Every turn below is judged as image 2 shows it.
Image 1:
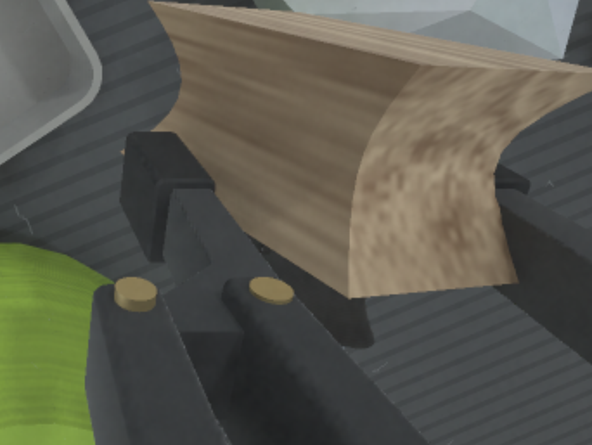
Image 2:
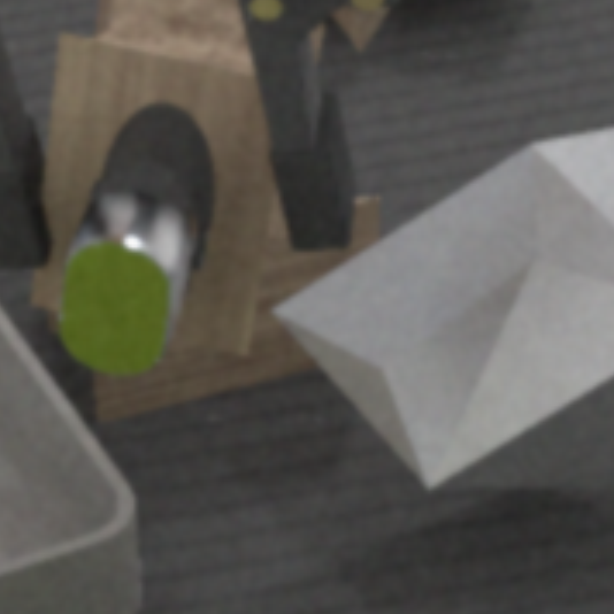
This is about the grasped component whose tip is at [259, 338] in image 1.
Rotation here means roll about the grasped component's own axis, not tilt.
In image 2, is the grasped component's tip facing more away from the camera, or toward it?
Toward

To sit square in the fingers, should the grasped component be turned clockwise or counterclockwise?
Counterclockwise

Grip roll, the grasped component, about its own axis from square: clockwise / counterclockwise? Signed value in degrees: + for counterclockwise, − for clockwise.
-17
